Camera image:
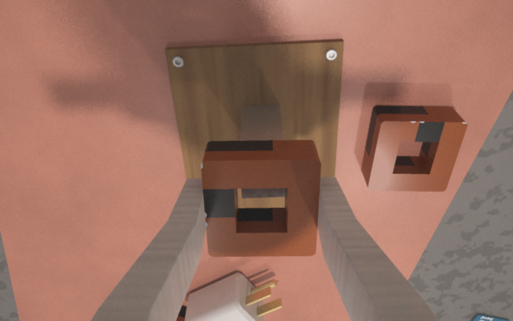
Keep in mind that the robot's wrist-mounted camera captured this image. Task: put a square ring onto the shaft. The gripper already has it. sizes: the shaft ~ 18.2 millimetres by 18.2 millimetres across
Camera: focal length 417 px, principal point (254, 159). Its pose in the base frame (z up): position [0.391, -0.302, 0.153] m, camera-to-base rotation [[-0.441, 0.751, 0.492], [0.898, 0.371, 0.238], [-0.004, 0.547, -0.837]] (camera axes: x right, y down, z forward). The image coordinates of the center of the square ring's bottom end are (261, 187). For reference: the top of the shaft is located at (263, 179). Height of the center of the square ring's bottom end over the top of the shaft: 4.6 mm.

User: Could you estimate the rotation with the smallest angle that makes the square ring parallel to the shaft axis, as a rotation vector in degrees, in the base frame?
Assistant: [-3, 6, 0]

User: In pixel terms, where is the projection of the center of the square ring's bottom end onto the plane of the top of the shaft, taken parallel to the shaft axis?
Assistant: (261, 180)

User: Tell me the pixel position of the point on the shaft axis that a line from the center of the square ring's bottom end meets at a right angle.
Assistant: (263, 186)

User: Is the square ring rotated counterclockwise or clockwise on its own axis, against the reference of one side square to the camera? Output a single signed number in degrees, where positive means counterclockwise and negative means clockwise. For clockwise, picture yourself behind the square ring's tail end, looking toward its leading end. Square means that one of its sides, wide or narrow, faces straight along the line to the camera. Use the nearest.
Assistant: 0

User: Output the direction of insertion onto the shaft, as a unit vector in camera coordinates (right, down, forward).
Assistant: [0.00, -0.55, 0.84]

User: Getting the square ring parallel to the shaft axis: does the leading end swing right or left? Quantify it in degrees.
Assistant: 0 degrees

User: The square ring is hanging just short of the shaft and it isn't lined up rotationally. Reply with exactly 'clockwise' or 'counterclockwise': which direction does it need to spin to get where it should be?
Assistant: counterclockwise

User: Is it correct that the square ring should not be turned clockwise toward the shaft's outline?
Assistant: Yes

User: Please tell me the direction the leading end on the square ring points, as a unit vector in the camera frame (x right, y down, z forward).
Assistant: [0.01, -0.44, 0.90]

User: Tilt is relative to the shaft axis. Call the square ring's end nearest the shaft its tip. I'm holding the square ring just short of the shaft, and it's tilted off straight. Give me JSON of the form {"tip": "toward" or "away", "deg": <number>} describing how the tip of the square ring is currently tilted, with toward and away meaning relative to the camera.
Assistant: {"tip": "away", "deg": 7}

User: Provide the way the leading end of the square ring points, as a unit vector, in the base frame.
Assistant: [0.11, 0.06, -0.99]

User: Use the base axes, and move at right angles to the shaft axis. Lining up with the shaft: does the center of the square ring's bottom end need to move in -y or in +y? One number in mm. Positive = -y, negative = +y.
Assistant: -0.5
